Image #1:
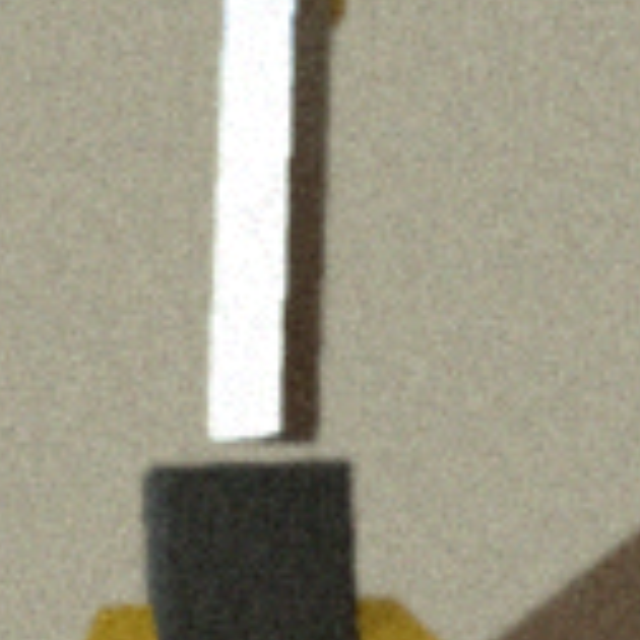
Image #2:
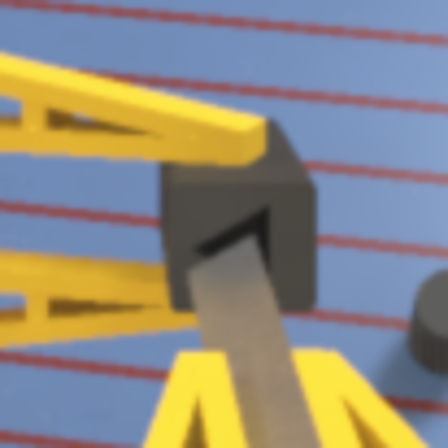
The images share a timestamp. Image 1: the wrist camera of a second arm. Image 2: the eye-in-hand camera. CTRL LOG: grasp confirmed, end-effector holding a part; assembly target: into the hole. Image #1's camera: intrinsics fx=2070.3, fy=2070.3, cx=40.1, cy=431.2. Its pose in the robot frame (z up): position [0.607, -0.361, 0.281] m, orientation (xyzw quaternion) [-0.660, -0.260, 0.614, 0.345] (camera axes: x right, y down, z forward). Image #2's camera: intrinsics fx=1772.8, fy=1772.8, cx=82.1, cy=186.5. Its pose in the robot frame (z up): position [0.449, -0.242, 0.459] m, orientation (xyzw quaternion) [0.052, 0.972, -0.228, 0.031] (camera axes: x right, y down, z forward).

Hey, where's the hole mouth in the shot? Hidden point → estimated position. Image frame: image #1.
(242, 468)

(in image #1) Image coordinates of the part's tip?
(268, 441)

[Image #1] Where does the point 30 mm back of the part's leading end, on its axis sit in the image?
(281, 83)

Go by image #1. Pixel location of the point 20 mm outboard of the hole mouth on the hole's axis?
(232, 229)

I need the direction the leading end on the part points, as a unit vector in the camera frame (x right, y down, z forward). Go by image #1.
[-0.05, 0.99, -0.10]

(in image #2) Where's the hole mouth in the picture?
(243, 248)

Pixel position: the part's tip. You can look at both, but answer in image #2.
(230, 270)

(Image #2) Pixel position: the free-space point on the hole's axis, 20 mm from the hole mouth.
(257, 291)

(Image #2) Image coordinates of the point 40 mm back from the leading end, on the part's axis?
(267, 403)

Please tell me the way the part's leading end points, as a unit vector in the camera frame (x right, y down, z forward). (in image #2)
[-0.01, -0.27, 0.96]

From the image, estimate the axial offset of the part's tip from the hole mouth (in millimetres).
2.1 mm

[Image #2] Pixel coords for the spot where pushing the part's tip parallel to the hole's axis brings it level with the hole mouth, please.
(229, 266)

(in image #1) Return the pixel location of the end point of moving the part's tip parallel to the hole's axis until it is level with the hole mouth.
(269, 466)

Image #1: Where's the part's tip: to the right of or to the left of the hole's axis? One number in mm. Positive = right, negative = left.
2.3

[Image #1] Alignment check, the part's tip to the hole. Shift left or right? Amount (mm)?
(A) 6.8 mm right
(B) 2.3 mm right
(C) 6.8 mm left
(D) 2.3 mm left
D

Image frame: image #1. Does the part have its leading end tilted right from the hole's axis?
No

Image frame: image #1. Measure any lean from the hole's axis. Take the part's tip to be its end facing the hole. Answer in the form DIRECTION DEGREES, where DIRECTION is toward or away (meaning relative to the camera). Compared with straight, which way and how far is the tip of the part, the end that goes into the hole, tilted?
toward 1.6

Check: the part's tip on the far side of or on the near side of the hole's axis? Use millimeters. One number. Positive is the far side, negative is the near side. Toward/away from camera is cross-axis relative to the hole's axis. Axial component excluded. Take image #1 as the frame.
-1.4

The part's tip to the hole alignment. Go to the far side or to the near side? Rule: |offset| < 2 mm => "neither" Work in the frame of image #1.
neither

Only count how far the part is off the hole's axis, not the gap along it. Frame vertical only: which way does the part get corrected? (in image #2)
Toward the top

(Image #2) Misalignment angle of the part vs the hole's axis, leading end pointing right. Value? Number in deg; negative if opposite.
-1.1
